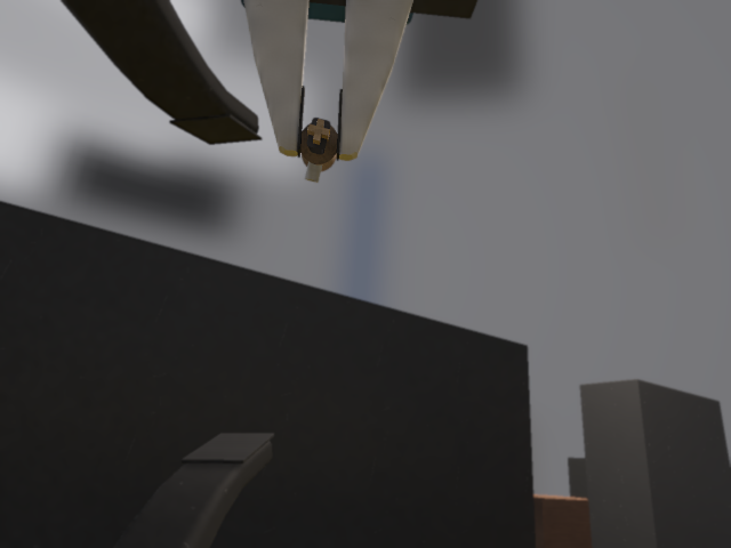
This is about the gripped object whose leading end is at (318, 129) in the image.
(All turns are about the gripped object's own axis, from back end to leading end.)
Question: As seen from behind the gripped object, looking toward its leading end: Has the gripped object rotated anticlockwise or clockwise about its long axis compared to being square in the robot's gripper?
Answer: anticlockwise
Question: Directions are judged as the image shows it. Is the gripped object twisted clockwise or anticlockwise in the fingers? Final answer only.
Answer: clockwise
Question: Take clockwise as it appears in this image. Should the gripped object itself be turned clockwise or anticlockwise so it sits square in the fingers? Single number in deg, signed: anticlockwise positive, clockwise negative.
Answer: 10
